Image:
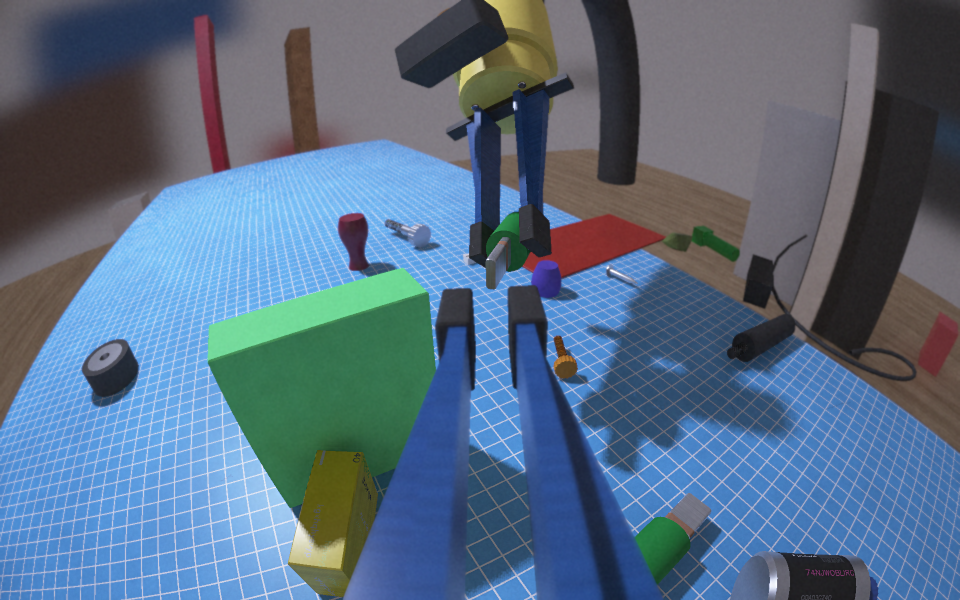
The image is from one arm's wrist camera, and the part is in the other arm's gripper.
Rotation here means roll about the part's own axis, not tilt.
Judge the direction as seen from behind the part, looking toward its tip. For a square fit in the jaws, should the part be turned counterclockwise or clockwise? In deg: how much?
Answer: clockwise, 26°
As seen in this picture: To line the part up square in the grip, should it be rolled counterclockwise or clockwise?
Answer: counterclockwise
